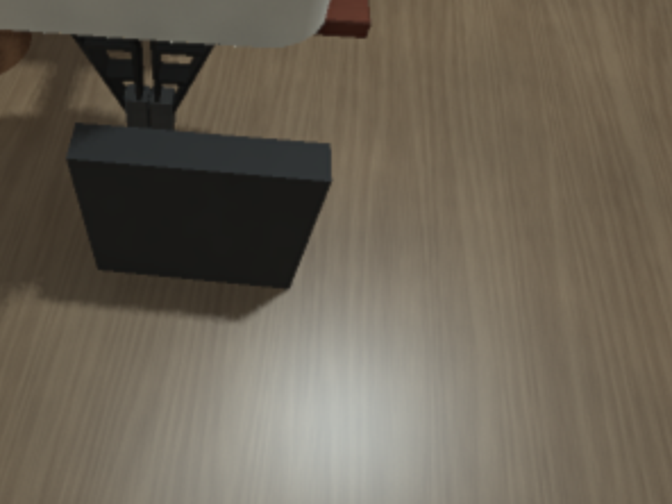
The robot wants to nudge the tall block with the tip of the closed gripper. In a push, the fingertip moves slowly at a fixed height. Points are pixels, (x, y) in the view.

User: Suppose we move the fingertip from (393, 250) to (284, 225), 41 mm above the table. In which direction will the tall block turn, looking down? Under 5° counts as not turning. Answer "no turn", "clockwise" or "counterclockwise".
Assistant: no turn

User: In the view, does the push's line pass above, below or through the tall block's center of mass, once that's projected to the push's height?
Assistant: Through it

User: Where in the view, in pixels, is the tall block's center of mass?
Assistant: (196, 216)
